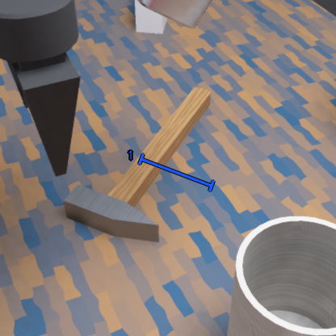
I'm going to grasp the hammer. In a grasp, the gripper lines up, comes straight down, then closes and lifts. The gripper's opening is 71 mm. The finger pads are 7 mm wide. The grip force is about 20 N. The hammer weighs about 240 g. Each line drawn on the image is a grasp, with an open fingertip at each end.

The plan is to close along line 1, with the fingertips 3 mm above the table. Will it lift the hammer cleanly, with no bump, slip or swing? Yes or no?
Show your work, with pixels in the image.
Open fingertips: [141, 159] and [211, 185]
Way in: clear.
The fingers overlap it by 12 mm from their tips.
Width at the pads: 19 mm
Once gripped, the pads press on it about 10° from head-on.
Weight: about 240 g
Center of mass: [114, 204], 64 mm horizontally from the middle of where it's gripped
That's more twist than the pads can resist.
Answer: No
